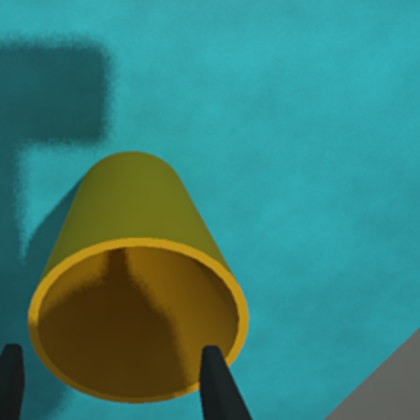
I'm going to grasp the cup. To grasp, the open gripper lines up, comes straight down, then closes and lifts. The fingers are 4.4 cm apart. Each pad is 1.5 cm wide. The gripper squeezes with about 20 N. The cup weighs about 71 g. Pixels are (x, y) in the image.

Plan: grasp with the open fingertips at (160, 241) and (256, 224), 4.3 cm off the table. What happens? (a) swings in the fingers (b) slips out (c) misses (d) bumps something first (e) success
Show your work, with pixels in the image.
Way in: clear.
The fingers overlap it by 4.9 cm from their tips.
Width at the pads: 1.0 cm
Once gripped, the pads press on it about 5° from head-on.
Weight: about 71 g
Center of mass: (133, 247), 3.6 cm horizontally from the middle of where it's gripped
The pads can hold that.
Answer: e
